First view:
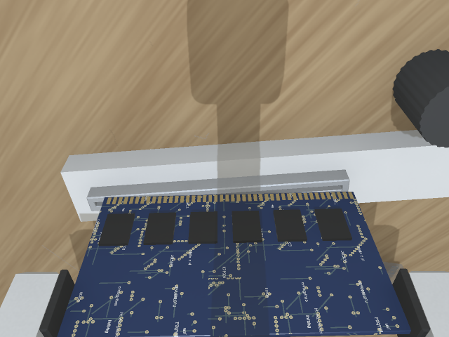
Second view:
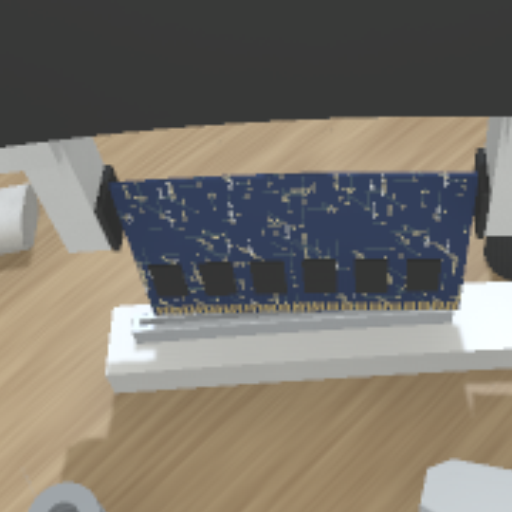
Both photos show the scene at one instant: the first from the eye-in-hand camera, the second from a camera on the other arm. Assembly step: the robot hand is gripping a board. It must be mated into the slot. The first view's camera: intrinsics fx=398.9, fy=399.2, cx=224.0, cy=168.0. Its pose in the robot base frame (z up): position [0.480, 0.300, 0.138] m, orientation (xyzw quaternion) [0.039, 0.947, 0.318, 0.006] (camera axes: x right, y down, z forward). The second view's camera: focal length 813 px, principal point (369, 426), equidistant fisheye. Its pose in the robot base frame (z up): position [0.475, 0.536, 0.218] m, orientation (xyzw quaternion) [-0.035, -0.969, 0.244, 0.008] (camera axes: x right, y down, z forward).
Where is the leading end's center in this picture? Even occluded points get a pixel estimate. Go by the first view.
(228, 195)
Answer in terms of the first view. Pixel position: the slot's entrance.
(217, 196)
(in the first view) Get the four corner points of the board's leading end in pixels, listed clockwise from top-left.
(110, 196), (347, 191), (346, 194), (111, 200)
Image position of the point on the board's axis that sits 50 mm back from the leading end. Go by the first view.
(233, 321)
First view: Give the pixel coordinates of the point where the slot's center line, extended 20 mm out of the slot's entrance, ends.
(217, 237)
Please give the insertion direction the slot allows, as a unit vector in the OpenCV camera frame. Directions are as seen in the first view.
[-0.01, -0.60, 0.80]
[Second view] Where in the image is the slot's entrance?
(290, 310)
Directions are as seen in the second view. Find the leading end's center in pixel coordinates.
(304, 309)
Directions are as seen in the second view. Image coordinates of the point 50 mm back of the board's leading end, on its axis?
(291, 187)
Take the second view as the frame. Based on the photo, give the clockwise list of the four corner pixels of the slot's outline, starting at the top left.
(146, 319), (437, 299), (438, 304), (145, 324)
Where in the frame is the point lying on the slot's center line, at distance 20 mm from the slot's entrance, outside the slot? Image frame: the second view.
(284, 267)
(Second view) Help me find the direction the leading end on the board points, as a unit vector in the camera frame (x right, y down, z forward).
[0.00, 0.47, 0.88]
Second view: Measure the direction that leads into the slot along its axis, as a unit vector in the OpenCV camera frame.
[0.00, 0.47, 0.88]
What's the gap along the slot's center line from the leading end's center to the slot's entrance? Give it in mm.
0.2 mm
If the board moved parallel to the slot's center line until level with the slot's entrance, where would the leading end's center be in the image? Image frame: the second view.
(304, 309)
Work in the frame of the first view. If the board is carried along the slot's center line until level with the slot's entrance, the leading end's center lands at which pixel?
(228, 195)
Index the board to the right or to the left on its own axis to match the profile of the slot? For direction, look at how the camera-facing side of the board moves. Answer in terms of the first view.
Left
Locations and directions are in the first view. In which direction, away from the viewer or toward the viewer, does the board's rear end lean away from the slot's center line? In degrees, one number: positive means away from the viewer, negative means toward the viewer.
0.0
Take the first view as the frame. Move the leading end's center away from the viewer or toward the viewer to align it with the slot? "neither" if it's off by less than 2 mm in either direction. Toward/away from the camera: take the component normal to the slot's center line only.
neither
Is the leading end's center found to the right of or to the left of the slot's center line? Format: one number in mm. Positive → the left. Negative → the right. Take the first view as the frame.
-4.2
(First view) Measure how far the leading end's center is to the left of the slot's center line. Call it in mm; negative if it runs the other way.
-4.2
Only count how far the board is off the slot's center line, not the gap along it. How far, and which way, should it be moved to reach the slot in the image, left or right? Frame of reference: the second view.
4.2 mm left
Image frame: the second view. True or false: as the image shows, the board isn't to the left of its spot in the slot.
True
